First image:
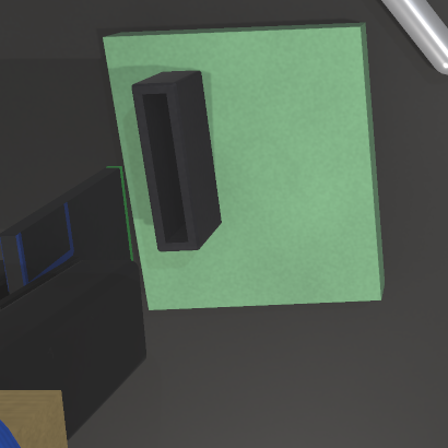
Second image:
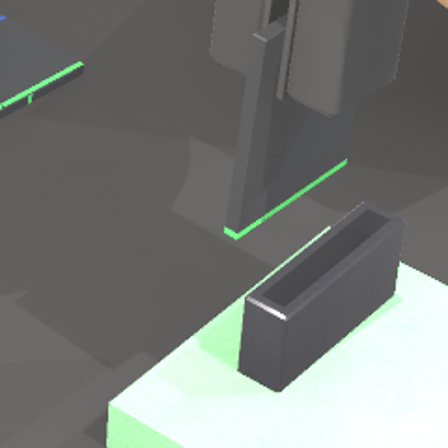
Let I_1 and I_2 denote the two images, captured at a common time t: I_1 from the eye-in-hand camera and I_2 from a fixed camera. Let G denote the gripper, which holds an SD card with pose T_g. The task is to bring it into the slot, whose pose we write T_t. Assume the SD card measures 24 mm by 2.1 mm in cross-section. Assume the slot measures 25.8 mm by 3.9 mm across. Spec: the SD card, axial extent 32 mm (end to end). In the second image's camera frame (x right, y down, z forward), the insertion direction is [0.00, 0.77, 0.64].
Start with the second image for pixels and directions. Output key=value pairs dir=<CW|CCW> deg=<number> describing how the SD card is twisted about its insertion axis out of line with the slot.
dir=CW deg=2
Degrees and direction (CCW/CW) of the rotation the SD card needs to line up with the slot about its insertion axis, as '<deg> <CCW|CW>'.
2 CCW
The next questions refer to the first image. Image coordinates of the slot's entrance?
(165, 170)
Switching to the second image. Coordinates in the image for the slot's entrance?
(327, 256)
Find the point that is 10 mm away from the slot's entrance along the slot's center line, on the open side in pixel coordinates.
(334, 200)
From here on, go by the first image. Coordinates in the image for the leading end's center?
(124, 241)
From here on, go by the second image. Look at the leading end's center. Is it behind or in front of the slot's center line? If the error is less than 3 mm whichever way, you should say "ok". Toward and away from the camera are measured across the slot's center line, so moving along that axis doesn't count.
In front
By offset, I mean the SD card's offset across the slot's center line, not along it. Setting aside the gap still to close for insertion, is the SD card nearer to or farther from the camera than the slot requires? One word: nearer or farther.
nearer
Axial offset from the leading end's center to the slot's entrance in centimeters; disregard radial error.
1.3 cm
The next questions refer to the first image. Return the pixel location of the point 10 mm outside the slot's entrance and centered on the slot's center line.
(143, 187)
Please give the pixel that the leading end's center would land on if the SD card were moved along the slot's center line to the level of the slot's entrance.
(155, 214)
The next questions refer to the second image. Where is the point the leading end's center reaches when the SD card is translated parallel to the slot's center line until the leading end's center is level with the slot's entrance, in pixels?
(277, 273)
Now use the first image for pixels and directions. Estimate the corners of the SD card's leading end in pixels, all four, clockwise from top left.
(108, 165), (122, 165), (140, 312), (126, 313)
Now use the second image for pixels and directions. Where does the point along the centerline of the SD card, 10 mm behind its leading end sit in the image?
(295, 139)
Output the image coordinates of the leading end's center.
(286, 198)
